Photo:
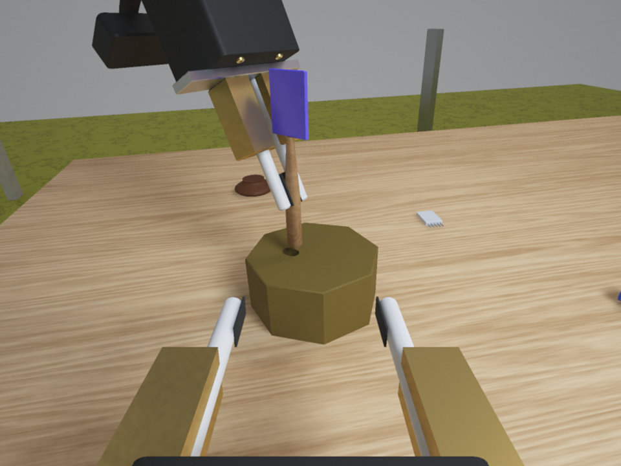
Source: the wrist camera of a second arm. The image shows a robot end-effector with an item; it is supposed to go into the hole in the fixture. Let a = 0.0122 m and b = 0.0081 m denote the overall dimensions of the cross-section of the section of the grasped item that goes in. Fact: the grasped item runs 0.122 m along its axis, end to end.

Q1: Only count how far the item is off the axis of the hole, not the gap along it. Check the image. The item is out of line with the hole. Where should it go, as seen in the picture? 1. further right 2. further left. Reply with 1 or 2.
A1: 2

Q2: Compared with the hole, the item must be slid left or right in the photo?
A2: Left

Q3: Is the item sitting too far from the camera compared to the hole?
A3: No
